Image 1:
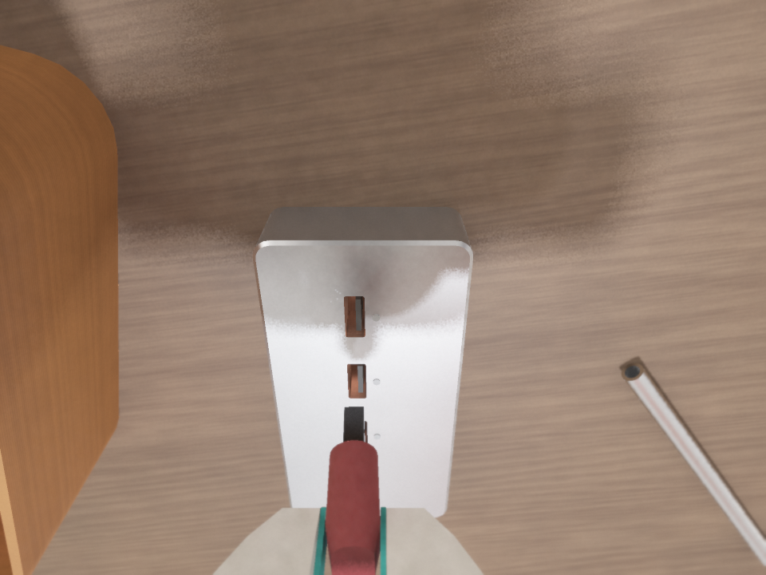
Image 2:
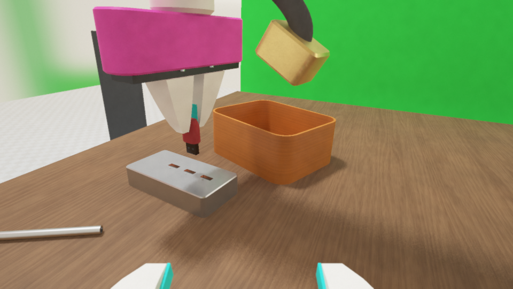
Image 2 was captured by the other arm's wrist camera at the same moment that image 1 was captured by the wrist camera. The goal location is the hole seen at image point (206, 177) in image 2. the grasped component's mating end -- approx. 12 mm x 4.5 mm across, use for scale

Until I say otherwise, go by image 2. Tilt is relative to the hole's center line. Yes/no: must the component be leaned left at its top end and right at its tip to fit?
no
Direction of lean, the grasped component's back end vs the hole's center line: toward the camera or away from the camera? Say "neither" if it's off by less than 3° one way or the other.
neither
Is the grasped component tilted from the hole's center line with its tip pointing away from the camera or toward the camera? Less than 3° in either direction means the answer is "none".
none
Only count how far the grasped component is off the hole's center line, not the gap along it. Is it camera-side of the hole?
No.
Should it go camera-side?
Yes.
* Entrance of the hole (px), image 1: (354, 317)
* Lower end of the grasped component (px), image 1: (354, 424)
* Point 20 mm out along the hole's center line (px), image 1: (350, 369)
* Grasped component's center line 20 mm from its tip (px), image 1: (354, 500)
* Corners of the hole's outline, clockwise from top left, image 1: (343, 296), (364, 296), (365, 337), (345, 337)
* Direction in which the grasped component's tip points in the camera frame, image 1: [-0.04, -0.53, 0.85]
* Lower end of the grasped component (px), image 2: (193, 153)
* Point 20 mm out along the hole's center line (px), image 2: (205, 158)
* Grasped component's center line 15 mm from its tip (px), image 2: (191, 138)
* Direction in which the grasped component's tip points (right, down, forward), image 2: [-0.01, 0.91, 0.40]
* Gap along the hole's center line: 21.7 mm
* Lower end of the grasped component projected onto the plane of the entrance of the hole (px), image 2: (194, 173)
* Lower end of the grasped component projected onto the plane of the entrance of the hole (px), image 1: (358, 363)
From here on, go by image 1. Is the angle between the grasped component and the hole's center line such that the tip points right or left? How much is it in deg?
2° left
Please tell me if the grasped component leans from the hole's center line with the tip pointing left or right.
Left
